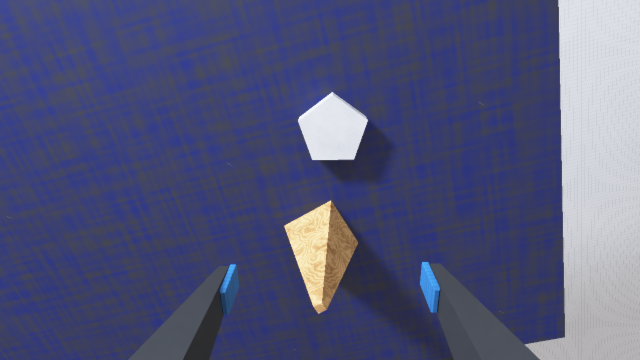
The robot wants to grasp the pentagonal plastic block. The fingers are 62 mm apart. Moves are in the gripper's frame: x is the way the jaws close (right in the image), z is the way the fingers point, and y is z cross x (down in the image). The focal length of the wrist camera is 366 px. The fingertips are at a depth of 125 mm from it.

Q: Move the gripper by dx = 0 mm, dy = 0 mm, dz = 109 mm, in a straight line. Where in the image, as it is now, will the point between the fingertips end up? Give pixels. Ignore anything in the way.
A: (327, 168)

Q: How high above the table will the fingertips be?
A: 54 mm

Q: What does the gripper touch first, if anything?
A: Nothing

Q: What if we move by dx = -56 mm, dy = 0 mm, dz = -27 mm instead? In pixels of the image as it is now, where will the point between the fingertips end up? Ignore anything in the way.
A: (126, 334)

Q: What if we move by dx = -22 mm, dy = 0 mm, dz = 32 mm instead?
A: (276, 229)

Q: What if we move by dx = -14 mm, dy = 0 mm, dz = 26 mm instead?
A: (292, 235)

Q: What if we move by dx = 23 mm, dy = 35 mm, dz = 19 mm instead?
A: (384, 316)

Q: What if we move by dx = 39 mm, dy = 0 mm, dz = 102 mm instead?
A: (392, 171)

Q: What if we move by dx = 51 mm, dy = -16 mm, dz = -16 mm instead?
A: (510, 257)

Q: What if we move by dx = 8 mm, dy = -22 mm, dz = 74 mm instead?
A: (342, 149)
